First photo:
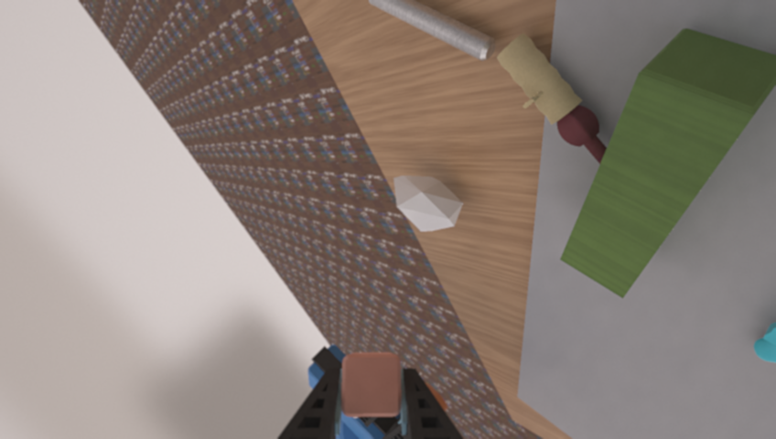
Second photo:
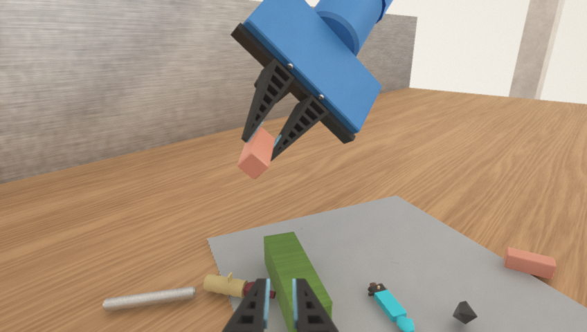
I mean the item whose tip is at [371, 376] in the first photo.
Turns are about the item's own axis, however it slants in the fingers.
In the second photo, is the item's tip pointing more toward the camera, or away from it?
Toward
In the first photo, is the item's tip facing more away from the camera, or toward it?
Away
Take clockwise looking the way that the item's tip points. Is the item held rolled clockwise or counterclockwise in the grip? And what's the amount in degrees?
Counterclockwise, 1 degree
